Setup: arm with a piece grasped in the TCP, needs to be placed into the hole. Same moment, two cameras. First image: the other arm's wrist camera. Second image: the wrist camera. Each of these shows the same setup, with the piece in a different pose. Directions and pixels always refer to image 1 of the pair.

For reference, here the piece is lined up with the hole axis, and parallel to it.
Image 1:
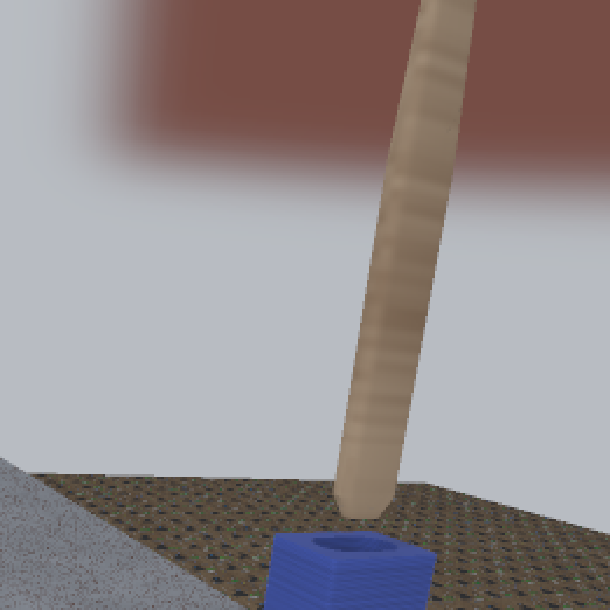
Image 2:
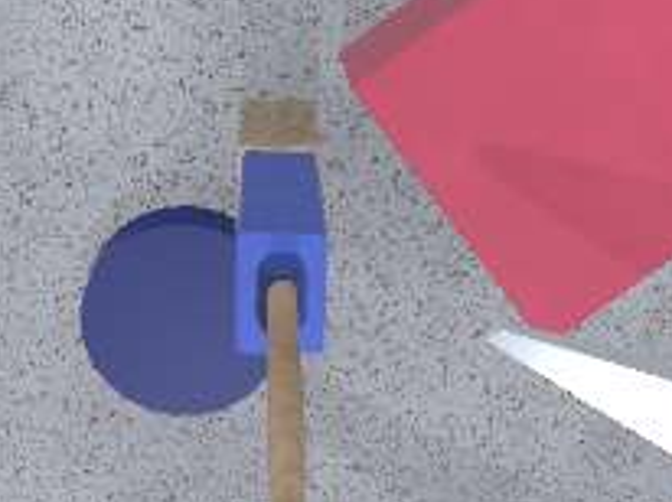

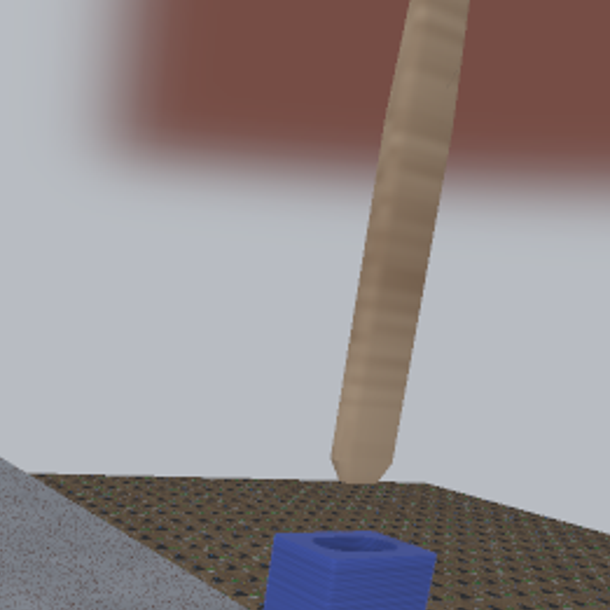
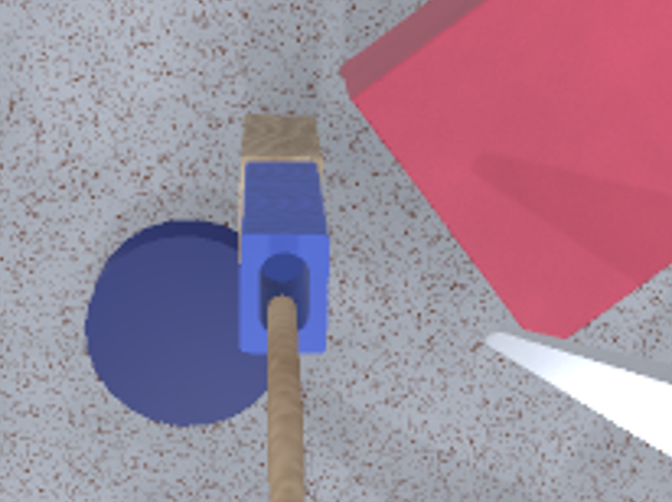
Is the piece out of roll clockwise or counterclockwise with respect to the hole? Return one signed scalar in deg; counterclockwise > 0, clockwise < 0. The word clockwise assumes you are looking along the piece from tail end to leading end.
0
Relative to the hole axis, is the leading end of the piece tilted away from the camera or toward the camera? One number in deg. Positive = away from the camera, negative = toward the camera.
0
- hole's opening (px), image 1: (355, 543)

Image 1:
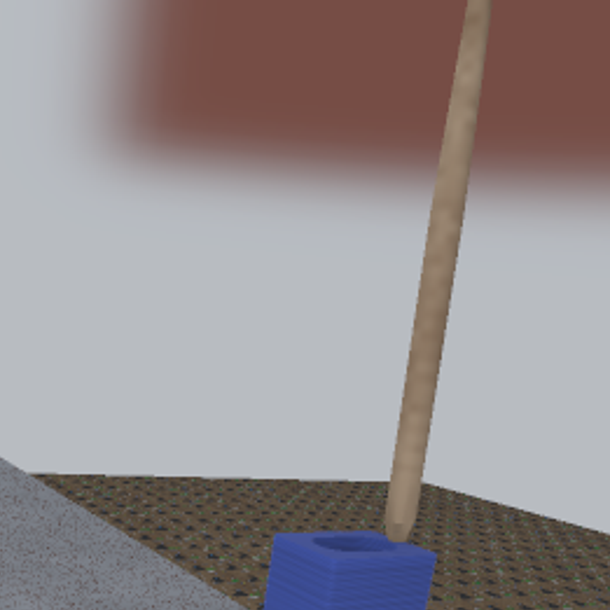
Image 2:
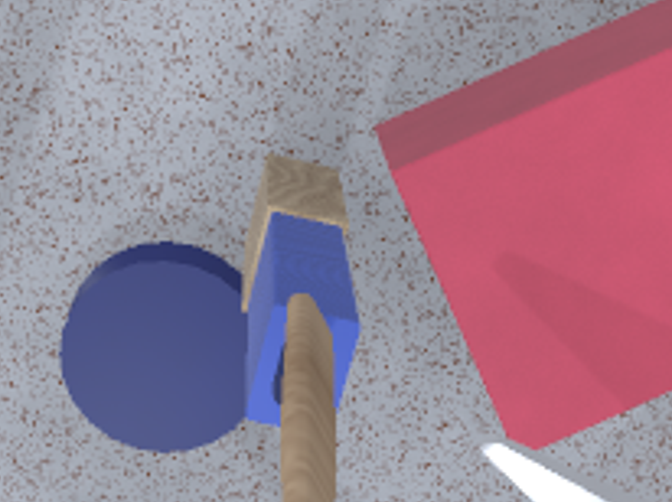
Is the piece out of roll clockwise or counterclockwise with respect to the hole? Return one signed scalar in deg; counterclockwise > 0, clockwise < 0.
40
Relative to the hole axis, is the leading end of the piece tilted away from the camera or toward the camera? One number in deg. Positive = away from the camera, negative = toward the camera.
-2
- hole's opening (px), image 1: (355, 543)
